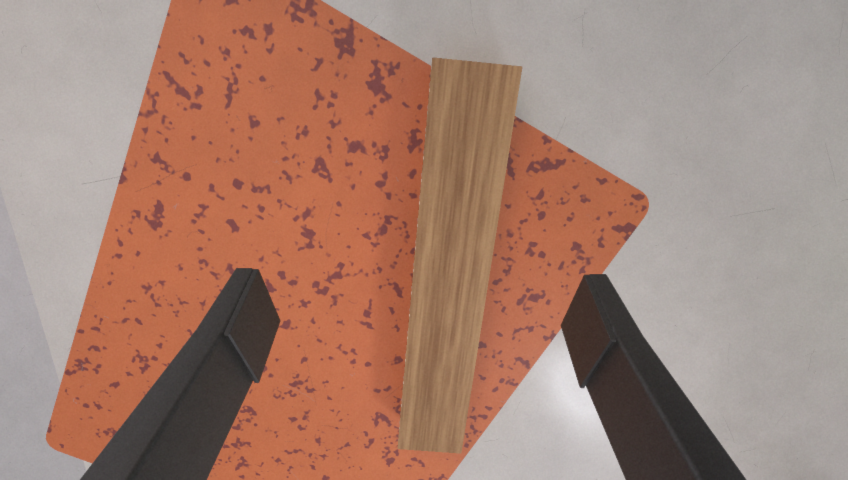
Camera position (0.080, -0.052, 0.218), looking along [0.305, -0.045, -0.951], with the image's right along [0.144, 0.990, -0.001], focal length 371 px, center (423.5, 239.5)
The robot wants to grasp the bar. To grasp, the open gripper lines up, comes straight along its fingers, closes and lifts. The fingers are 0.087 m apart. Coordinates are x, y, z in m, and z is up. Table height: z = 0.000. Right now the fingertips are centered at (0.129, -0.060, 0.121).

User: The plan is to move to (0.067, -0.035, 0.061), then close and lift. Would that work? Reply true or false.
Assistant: false
